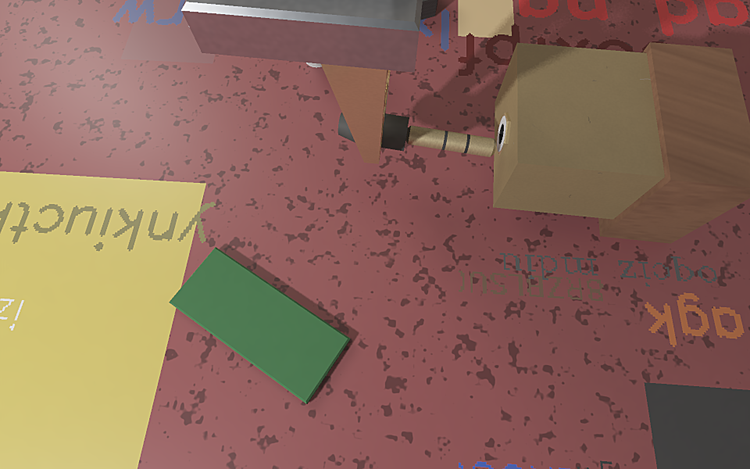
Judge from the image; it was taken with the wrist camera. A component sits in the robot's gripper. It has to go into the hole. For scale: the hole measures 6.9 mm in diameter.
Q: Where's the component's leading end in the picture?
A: (494, 148)
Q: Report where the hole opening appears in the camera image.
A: (501, 134)
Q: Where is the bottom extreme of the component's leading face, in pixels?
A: (493, 154)
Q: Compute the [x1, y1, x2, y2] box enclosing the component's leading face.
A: [492, 141, 496, 154]
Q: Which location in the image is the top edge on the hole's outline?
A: (502, 123)
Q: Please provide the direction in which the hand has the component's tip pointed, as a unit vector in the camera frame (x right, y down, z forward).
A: [0.99, 0.16, -0.03]
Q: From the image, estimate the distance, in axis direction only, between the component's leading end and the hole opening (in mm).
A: 2 mm
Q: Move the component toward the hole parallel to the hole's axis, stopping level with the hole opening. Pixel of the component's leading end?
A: (500, 148)
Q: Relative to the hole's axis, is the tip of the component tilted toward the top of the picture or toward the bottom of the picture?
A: down
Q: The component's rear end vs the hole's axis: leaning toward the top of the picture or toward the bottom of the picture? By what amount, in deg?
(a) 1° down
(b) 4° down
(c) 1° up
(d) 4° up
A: d
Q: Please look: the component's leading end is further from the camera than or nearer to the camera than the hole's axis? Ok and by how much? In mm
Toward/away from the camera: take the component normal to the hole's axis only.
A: nearer, 2 mm
